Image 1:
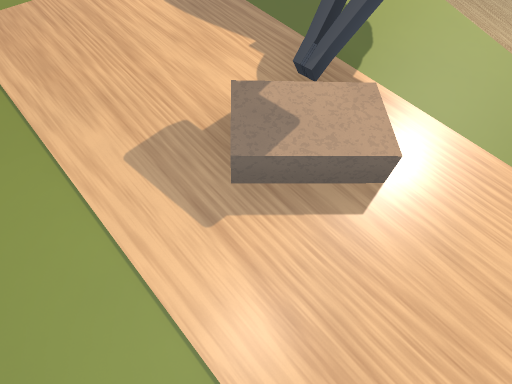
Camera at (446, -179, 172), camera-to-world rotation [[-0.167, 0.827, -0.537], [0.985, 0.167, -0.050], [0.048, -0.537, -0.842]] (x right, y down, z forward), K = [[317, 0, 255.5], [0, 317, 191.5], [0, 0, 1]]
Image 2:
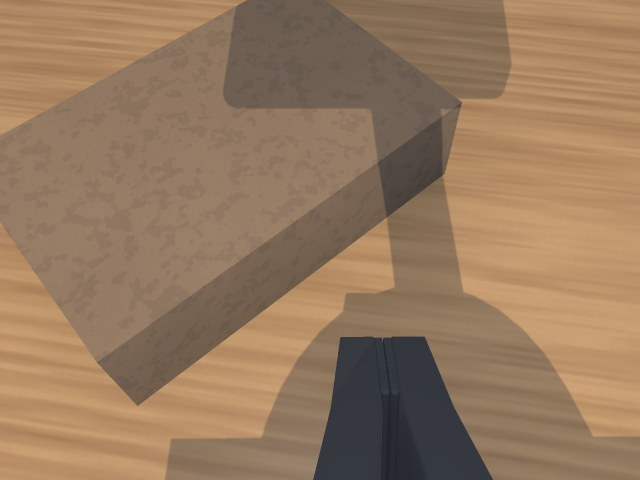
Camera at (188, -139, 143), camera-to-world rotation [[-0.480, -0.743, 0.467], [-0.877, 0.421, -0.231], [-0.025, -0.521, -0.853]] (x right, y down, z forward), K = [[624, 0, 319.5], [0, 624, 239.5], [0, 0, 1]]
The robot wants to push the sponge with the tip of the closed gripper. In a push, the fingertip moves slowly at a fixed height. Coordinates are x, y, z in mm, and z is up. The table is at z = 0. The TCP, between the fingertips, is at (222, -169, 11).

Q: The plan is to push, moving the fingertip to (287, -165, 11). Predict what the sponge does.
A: It slides along with almost no turn.

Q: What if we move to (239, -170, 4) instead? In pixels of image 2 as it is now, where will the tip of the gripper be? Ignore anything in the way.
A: (344, 331)

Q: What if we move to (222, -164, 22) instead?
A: (363, 374)
